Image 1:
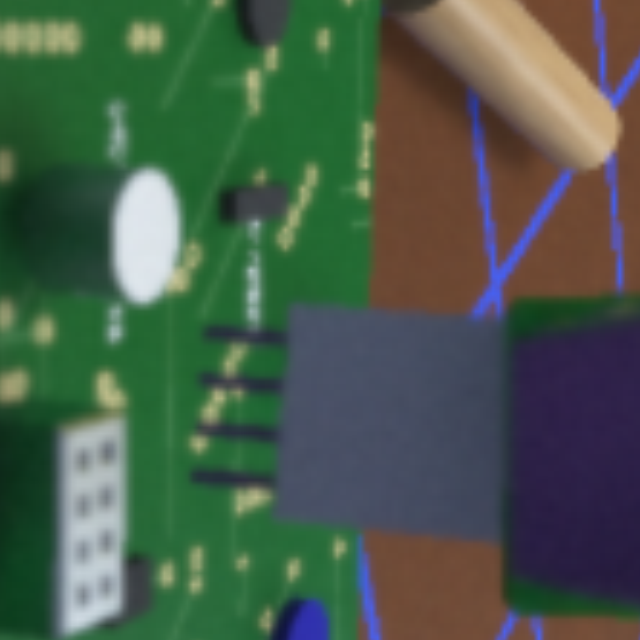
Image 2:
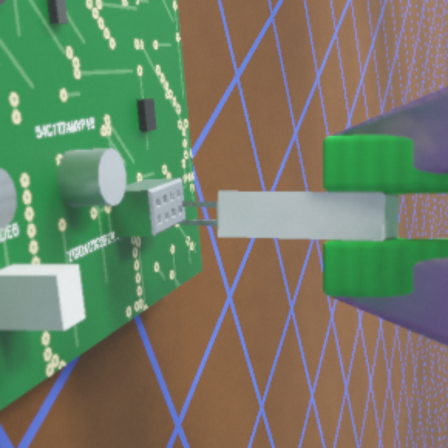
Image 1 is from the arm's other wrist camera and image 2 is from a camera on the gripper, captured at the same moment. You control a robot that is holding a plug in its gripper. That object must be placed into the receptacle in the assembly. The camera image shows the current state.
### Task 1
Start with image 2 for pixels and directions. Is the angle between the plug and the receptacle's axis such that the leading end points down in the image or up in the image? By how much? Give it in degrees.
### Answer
up, 2.2°
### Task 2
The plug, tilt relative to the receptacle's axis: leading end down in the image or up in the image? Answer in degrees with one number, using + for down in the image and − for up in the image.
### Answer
-2.2
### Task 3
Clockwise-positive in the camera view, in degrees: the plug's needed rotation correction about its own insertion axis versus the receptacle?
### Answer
-11.0°
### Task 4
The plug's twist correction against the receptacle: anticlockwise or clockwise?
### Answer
The twist correction is anticlockwise.
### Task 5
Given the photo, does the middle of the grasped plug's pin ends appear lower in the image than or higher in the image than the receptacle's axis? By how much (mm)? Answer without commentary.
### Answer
lower, 1 mm
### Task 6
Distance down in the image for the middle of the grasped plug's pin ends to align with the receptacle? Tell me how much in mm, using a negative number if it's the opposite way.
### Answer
-1
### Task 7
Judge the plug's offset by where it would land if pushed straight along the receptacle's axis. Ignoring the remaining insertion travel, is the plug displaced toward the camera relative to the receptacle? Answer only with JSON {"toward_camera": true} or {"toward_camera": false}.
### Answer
{"toward_camera": true}
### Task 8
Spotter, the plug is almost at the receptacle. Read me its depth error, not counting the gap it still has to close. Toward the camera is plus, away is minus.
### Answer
+7 mm
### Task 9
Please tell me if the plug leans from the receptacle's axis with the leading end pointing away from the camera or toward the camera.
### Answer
away
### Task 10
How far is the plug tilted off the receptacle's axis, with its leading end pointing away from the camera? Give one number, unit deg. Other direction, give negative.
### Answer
1.5
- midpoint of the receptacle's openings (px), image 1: (95, 524)
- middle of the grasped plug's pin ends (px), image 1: (212, 405)
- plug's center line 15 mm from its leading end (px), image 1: (468, 427)
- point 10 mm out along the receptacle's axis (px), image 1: (257, 546)
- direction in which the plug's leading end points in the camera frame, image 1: [-0.94, -0.09, 0.34]
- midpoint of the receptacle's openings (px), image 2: (169, 206)
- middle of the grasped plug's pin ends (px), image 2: (194, 213)
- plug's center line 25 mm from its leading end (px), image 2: (368, 216)
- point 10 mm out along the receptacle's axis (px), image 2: (232, 204)
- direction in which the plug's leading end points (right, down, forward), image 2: [-0.97, -0.02, 0.24]
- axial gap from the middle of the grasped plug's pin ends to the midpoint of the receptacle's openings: 7 mm
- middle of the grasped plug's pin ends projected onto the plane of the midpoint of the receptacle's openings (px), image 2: (148, 214)
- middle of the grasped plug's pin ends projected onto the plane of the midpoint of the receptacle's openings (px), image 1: (97, 391)
